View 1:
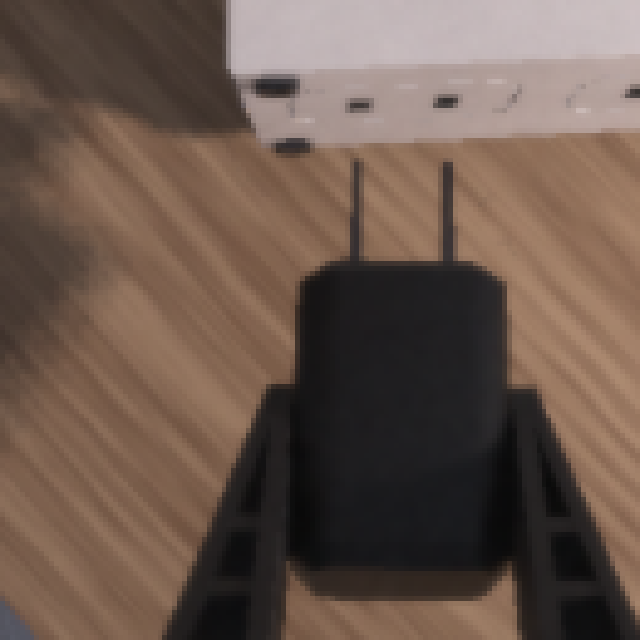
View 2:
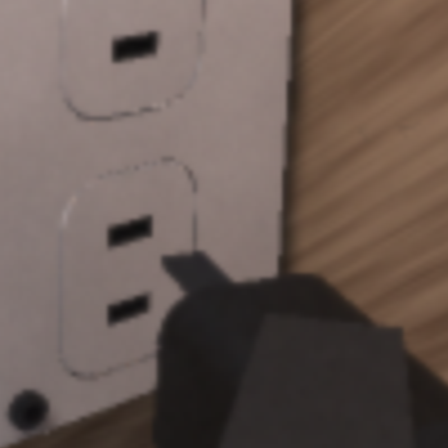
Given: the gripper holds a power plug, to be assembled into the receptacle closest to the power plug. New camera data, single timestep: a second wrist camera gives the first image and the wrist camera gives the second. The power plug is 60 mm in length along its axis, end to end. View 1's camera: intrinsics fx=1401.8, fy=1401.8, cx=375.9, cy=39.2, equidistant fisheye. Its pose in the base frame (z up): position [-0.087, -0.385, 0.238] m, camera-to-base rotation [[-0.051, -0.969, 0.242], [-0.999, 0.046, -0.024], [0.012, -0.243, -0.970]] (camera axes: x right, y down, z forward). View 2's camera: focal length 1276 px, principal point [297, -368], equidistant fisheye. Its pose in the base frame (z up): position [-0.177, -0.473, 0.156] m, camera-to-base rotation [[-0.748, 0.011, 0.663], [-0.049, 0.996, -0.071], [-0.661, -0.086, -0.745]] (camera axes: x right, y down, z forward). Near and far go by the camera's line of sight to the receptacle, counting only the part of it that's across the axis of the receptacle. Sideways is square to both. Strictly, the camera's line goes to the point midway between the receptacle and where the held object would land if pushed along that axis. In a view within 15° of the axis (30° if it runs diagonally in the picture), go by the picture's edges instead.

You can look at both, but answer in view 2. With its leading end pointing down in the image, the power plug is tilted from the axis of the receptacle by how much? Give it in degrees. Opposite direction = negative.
-14
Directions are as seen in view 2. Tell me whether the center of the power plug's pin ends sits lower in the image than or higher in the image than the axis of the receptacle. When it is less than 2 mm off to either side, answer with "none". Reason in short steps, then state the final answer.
Leading end at [178, 295], receptacle at [130, 270]
Gap along the axis ≈ 9.5 mm
Pushed straight in, it lands at [132, 273]
Its miss has a component of 1.5 px down in the image
Scale that way ≈ 6.69 px/mm
Offset = 1.5 / 6.69 = 0.2 mm
Answer: none
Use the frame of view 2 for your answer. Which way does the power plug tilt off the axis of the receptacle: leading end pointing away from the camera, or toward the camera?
away
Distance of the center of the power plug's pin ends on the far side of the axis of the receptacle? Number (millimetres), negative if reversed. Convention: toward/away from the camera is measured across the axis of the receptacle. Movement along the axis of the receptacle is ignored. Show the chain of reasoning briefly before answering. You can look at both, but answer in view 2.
View 2: leading end at [178, 295], receptacle at [130, 270]
View 1: leading end at [402, 170], receptacle at [402, 103]
Let g be the gap along the axis, d the offset away from view 2's camera, and s the offset downward in view 2
s ≈ 0.2 mm
In view 2 it looks 7.5 mm out along the axis: 0.74 g + 0.68 d = 7.5
In view 1 it looks 9.4 mm out along the axis: 0.98 g + 0.16 d - 0.12 s = 9.4
Solving: g = 9.5 mm, d = 0.7 mm
Answer: 0.7
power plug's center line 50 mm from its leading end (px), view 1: [400, 511]
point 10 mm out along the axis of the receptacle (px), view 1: [406, 172]
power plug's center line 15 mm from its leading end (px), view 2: [223, 347]
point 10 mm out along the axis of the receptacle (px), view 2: [178, 294]
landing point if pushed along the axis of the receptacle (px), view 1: [398, 104]
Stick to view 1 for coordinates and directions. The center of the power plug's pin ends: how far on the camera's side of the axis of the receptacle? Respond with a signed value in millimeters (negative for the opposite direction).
-0.5
